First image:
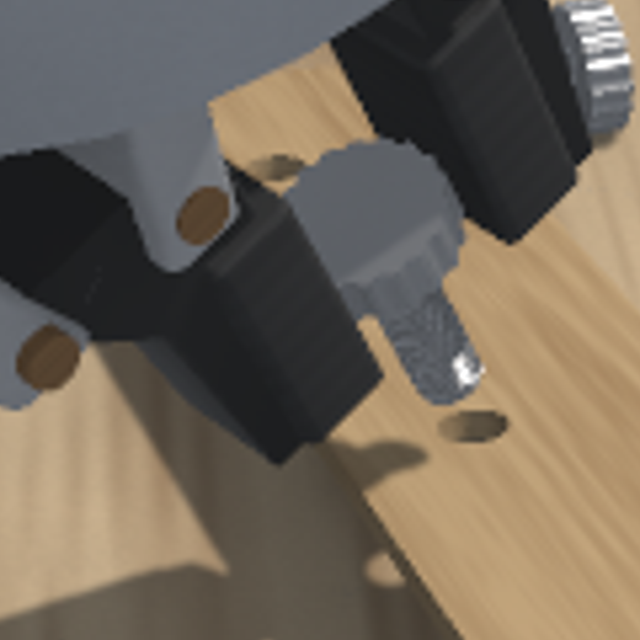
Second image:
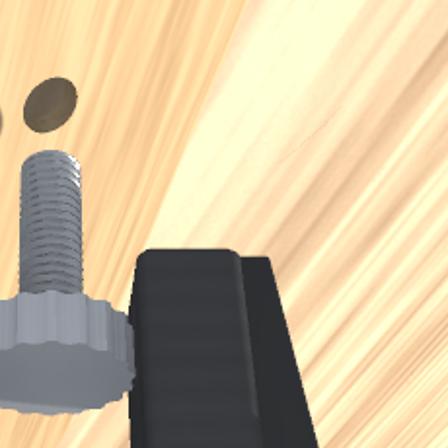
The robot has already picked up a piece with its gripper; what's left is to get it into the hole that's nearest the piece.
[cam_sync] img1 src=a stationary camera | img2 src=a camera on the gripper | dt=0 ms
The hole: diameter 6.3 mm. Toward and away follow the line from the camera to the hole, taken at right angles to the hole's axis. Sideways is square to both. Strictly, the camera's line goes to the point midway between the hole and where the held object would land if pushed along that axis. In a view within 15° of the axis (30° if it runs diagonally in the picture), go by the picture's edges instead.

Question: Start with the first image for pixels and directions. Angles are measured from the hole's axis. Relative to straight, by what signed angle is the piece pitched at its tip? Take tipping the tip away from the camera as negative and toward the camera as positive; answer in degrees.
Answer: -27°

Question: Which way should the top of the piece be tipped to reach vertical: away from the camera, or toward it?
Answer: away

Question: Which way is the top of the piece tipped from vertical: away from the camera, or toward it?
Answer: toward

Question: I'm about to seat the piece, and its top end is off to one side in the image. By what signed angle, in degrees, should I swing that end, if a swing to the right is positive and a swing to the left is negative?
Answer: 14°

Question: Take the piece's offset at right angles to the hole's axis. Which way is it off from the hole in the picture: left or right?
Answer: Left

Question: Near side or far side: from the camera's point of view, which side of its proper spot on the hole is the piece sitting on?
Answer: Near side

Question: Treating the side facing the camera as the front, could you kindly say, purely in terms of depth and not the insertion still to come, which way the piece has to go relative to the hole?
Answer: Toward the back

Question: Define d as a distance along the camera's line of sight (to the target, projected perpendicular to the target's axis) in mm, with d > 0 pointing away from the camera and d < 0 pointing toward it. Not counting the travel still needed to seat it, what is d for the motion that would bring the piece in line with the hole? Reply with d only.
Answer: 3.7
